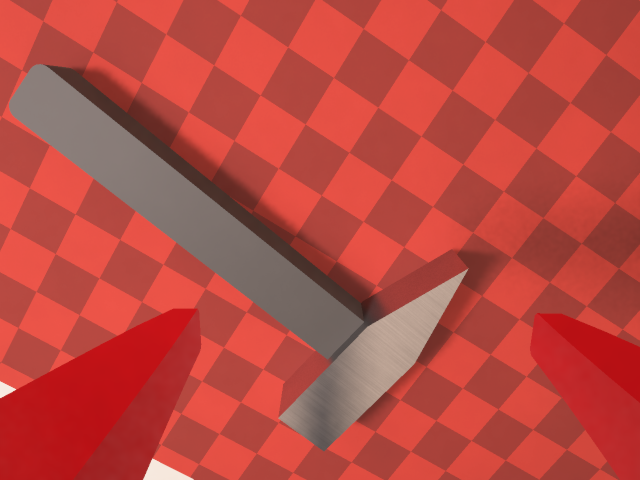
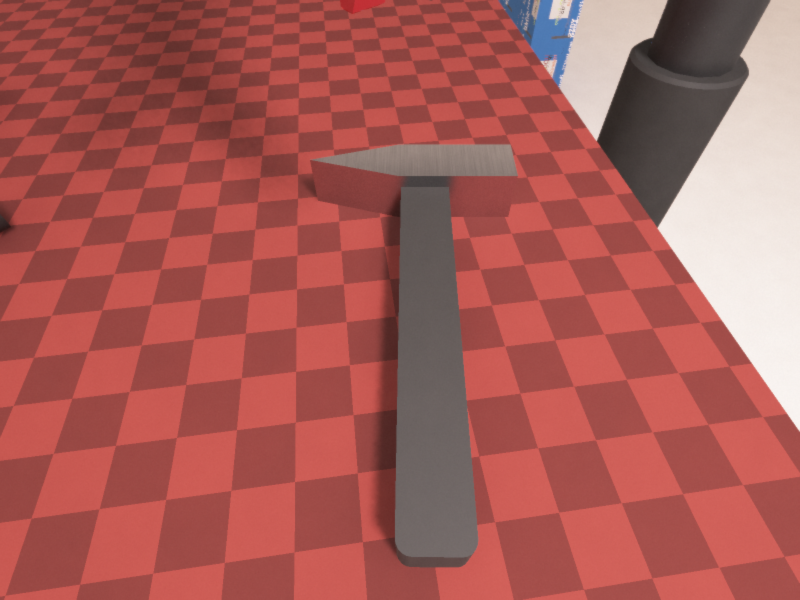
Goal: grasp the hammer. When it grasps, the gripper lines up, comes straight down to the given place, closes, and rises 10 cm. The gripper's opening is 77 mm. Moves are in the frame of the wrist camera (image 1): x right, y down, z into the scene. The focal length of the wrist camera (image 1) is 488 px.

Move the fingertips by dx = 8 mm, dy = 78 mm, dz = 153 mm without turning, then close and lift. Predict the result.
It slips out as the fingers close.

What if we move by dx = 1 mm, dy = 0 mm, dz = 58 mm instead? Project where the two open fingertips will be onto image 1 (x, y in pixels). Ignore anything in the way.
(243, 298) and (463, 301)

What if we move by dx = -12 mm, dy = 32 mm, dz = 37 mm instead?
(190, 411) and (440, 415)

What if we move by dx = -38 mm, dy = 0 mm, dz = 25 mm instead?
(89, 312) and (360, 315)
